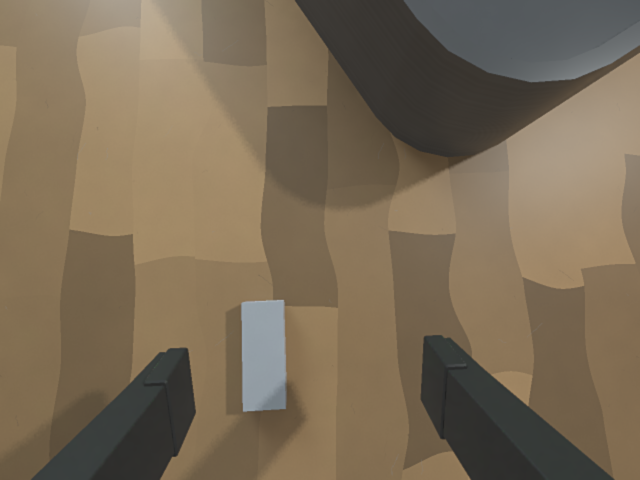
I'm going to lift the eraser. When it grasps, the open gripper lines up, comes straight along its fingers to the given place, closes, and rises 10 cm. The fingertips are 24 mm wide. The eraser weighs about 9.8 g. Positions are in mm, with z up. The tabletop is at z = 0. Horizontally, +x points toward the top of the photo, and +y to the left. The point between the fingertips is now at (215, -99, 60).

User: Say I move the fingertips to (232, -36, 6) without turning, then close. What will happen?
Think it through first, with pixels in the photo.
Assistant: Open fingertips: (104, 315) and (263, 308)
Their height above the table: 6 mm
Way in: a finger hits the eraser at (275, 340).
Answer: A finger hits the eraser on the way in.
